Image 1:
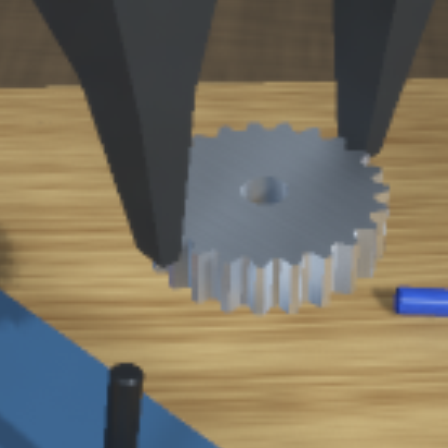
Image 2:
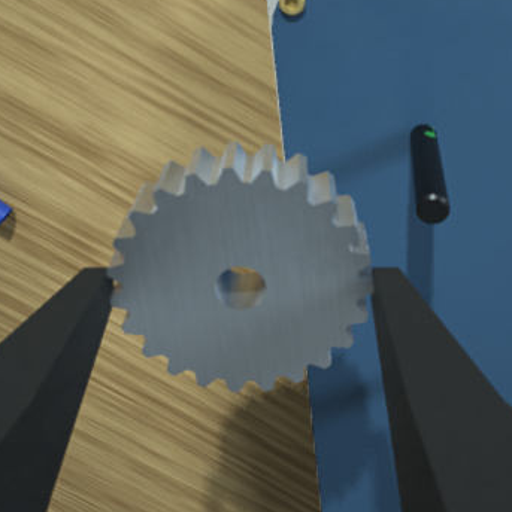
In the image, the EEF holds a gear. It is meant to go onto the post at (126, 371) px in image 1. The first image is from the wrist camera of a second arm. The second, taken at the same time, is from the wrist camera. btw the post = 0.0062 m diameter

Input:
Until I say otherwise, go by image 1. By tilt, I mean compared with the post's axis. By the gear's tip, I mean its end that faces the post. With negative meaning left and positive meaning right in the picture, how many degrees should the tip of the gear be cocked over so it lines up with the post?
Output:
-5.4°
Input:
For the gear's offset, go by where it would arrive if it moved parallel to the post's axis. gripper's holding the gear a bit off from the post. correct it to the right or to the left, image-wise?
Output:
to the left
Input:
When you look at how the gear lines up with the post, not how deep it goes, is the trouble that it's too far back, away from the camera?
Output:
Yes
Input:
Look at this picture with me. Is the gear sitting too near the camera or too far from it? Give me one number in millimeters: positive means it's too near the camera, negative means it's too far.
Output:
-25 mm
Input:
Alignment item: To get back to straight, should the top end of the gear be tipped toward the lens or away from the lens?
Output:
The top end should be tipped 5.0° away from the lens.
